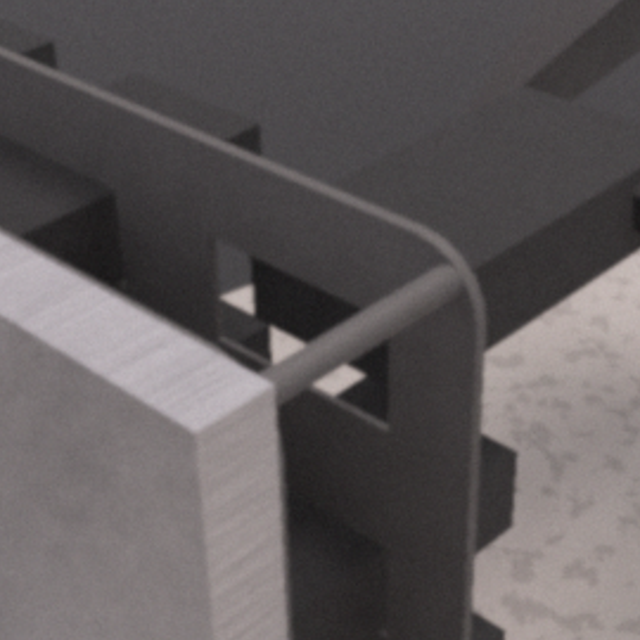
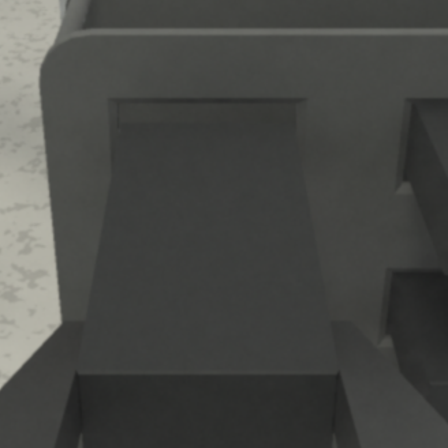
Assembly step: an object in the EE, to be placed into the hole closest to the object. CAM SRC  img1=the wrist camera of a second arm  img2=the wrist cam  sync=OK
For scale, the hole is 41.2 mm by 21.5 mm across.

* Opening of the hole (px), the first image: (307, 324)
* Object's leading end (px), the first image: (327, 313)
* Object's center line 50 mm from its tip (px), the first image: (509, 206)
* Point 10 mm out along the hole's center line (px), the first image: (347, 301)
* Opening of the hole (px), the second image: (207, 147)
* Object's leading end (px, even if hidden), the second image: (207, 158)
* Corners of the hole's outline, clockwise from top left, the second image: (116, 106), (298, 106), (294, 187), (120, 187)
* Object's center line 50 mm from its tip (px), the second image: (207, 297)
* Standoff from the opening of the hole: 5 mm
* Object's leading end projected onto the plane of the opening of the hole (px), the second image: (207, 147)
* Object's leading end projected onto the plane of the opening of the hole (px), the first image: (307, 324)

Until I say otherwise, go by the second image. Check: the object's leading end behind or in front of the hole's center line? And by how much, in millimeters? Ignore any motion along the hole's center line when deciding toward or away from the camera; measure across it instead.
0 mm
